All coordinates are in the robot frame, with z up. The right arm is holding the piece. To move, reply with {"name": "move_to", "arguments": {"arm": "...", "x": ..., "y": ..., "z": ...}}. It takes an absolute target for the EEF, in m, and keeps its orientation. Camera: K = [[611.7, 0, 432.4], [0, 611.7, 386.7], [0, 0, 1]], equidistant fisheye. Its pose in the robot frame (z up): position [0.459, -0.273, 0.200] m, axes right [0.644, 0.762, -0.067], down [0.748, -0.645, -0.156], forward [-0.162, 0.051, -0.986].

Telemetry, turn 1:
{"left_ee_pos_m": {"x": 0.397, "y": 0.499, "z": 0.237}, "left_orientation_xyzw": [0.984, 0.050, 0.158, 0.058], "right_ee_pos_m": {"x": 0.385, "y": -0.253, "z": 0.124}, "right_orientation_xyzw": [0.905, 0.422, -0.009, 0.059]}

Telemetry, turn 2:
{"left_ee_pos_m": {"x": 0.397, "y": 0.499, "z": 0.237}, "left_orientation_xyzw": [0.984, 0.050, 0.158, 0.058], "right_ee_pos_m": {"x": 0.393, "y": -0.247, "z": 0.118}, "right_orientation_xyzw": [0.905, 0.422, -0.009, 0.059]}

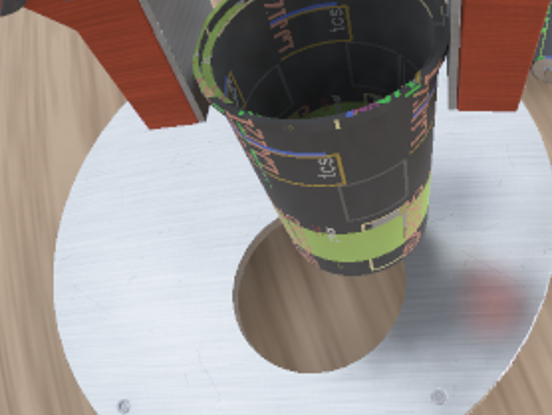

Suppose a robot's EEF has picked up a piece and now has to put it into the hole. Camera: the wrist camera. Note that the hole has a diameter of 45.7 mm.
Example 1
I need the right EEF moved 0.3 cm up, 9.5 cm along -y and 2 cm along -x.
{"name": "move_to", "arguments": {"arm": "right", "x": 0.373, "y": -0.342, "z": 0.121}}
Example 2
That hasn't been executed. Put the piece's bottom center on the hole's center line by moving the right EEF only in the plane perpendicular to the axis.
{"name": "move_to", "arguments": {"arm": "right", "x": 0.394, "y": -0.265, "z": 0.118}}
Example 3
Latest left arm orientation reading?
[0.984, 0.050, 0.158, 0.058]
